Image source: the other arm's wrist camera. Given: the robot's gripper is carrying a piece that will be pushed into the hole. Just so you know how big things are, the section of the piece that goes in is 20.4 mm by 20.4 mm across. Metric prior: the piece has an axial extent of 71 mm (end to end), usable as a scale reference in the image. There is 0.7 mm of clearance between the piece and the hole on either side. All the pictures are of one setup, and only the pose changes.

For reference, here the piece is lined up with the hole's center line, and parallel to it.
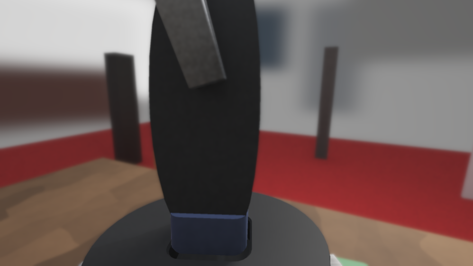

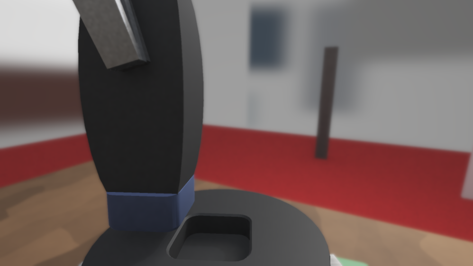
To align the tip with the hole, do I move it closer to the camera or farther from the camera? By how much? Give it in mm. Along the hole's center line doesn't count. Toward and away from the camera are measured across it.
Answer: Closer, 8.2 mm

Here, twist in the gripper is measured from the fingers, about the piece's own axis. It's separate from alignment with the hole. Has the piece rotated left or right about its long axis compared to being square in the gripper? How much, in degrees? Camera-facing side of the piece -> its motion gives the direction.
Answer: 0°

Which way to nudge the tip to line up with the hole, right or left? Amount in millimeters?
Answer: Right, 16.9 mm

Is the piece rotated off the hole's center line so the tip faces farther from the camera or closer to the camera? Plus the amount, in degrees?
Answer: 0°

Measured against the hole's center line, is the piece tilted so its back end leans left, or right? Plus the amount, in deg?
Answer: 0°

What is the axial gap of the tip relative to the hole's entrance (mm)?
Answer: 4.3 mm

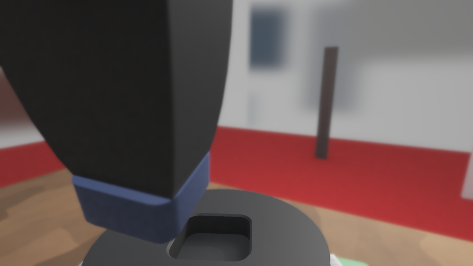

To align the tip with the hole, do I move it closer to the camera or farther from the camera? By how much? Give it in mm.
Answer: Farther, 10.8 mm

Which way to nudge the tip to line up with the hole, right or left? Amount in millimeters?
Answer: Right, 14.6 mm

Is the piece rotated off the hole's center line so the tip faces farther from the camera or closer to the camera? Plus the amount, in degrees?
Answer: Farther, 20°

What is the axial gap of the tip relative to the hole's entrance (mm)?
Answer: 17.3 mm

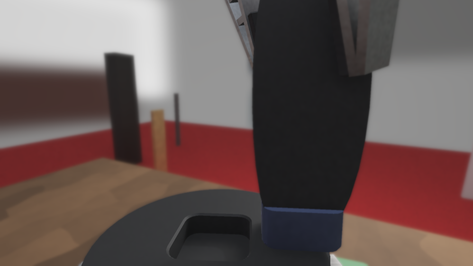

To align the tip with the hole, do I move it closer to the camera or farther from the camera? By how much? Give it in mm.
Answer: Farther, 0.2 mm

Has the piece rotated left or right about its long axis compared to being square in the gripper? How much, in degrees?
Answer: Left, 30°

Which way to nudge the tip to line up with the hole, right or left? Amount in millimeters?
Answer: Left, 24.5 mm

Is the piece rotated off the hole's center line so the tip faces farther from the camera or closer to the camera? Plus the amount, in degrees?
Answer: Closer, 1°

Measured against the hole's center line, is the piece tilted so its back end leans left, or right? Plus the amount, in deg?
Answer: 0°

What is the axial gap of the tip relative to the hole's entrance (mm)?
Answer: 2.6 mm

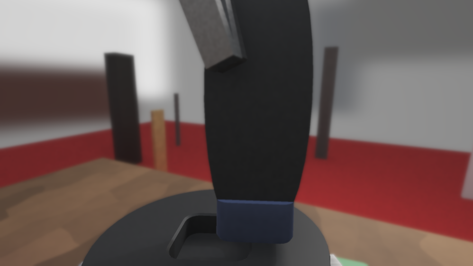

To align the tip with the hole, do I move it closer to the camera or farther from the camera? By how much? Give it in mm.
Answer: Farther, 1.1 mm

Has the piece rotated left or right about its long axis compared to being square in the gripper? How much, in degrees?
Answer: Right, 30°

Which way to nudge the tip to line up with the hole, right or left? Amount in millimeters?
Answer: Left, 12.1 mm

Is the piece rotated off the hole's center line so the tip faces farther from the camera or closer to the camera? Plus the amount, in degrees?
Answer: Closer, 4°

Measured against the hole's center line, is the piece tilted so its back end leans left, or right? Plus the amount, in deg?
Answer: Right, 1°

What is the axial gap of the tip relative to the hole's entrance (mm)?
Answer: 3.3 mm

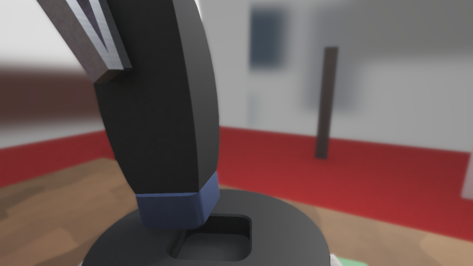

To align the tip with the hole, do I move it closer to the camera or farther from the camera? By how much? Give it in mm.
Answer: Closer, 8.2 mm

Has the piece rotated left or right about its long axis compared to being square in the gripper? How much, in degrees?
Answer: Right, 19°

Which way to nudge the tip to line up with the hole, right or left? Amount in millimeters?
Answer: Right, 8.9 mm

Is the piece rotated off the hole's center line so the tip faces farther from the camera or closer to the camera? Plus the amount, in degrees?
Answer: Farther, 1°

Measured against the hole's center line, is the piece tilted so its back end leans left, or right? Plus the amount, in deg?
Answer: Left, 8°

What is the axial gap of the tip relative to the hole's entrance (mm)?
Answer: 3.8 mm

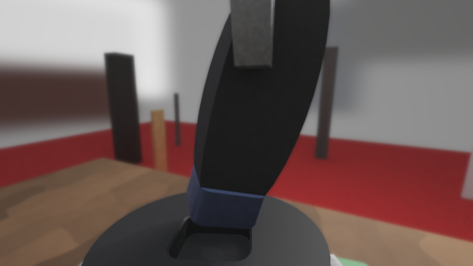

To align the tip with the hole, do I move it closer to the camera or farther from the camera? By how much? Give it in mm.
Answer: Closer, 5.0 mm

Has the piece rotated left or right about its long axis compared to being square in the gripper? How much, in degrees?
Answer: Right, 31°

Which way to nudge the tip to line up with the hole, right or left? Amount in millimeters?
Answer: Left, 1.5 mm

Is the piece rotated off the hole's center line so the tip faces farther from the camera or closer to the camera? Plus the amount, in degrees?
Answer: Farther, 3°

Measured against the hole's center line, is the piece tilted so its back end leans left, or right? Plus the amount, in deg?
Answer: Right, 16°

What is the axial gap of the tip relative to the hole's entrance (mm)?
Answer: 5.2 mm

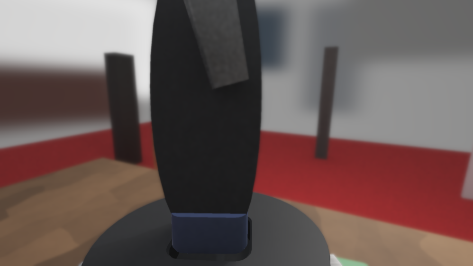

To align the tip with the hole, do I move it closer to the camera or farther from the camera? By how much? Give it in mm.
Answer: Closer, 0.4 mm

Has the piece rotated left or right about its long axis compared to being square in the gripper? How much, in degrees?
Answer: Left, 15°

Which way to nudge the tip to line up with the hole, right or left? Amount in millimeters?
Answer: 0.0 mm

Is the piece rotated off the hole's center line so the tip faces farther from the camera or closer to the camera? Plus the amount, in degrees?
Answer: 0°

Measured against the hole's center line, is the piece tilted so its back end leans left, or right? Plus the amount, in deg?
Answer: 0°

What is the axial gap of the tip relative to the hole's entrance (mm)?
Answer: 0.1 mm
